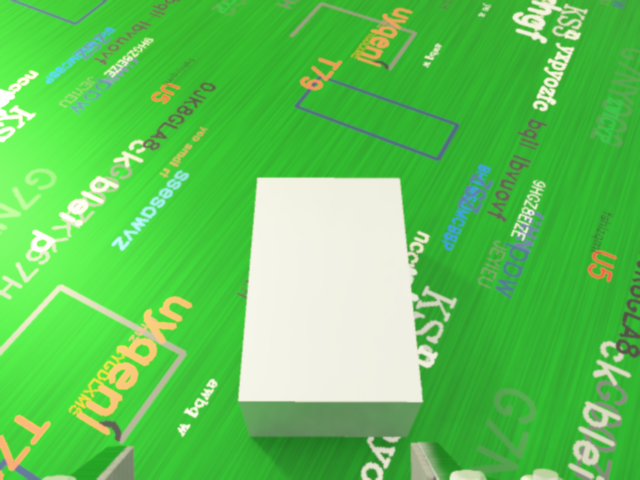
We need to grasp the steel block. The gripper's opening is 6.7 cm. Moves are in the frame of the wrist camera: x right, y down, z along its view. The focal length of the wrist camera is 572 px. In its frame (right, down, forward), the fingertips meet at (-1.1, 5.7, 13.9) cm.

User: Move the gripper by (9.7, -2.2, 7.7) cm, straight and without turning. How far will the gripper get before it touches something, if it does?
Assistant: About 5.8 cm

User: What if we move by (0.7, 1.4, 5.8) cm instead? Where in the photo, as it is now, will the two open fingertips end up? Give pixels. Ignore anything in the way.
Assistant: (210, 445) and (405, 442)

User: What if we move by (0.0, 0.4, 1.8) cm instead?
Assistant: (156, 460) and (400, 457)

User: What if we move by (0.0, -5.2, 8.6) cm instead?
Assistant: (205, 253) and (376, 252)

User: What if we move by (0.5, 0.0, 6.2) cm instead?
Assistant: (206, 402) and (396, 399)
